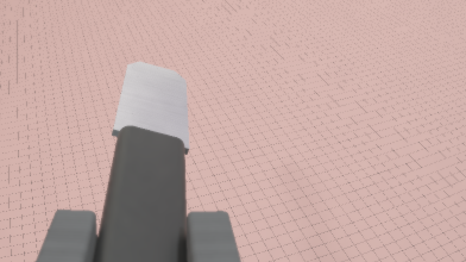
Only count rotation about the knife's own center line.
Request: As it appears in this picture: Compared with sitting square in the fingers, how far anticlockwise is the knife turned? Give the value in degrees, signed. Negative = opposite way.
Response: -16

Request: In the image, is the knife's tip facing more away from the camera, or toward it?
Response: away

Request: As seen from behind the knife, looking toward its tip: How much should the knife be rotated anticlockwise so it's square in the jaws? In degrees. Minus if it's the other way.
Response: 16

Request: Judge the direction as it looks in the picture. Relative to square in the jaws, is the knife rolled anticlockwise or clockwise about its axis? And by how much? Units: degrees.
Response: clockwise, 16°
